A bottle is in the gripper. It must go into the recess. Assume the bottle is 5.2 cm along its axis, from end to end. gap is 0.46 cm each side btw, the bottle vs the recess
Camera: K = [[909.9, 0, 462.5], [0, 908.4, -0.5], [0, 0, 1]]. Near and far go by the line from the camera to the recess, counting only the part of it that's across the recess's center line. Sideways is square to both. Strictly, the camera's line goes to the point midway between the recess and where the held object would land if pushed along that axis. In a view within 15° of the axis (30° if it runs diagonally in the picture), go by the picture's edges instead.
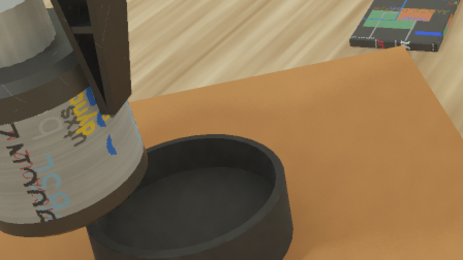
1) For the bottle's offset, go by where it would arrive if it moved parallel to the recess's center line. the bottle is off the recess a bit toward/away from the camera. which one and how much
toward, 4.8 mm
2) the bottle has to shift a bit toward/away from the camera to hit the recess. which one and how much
away, 4.8 mm
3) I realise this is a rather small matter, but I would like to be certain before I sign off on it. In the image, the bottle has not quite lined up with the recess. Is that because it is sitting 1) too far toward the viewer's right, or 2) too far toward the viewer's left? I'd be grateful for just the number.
2
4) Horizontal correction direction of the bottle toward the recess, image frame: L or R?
R
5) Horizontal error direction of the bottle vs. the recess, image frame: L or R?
L
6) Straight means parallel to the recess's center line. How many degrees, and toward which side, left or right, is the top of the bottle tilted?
5.3 degrees, left
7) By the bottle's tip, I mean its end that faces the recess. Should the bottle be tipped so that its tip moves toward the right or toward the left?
Its tip should move toward the left.
